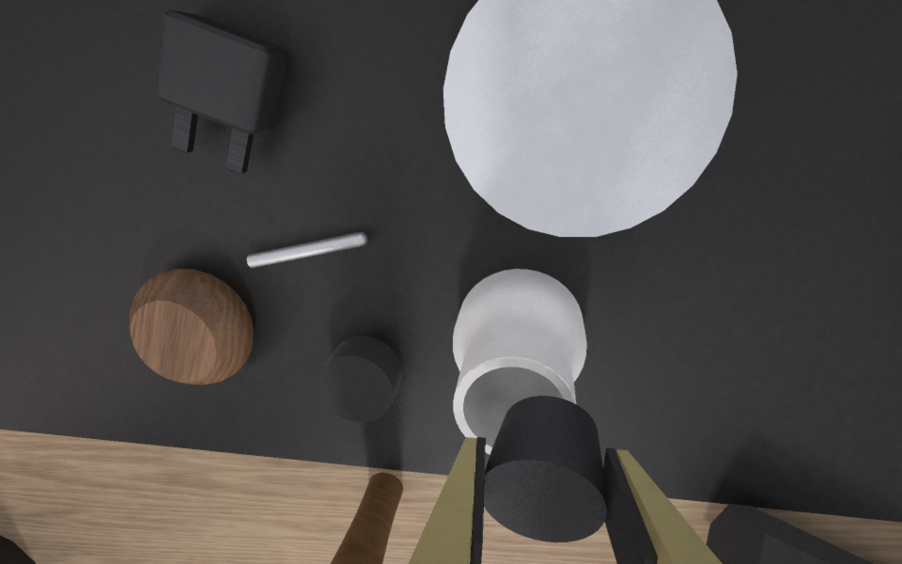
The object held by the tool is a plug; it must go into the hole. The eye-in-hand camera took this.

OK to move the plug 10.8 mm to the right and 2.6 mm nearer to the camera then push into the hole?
Not yet. That move goes the wrong way. Tilt the plug's rear end 6° to the right and 10° nearer to the camera, pivoting on its leading end. Shift the plug 10.8 mm to the left and 2.6 mm nearer to the camera. Then push it straight in.
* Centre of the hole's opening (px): [513, 411]
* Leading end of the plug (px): [549, 430]
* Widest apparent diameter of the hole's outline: 103 px
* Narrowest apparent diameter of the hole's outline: 85 px
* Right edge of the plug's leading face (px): [597, 437]
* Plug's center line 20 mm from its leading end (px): [543, 487]
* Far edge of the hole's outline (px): [513, 452]
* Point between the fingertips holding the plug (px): [542, 469]
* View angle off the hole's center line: 35°
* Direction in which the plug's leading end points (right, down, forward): [0.25, -0.52, 0.82]
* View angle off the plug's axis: 47°
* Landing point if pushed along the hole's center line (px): [549, 420]
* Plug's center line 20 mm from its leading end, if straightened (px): [551, 478]
